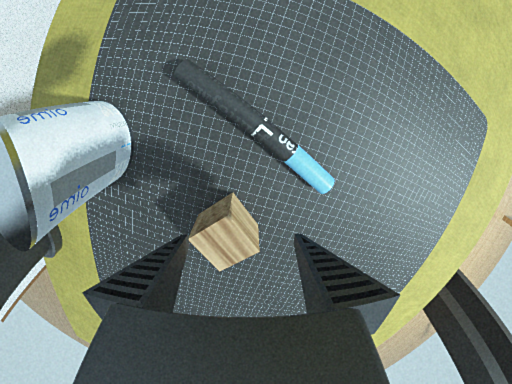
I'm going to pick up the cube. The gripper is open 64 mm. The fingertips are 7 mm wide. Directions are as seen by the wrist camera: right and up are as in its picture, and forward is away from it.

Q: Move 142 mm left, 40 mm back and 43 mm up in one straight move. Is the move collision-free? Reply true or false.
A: false

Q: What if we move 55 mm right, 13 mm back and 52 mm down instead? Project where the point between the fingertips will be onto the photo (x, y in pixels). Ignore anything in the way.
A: [329, 320]
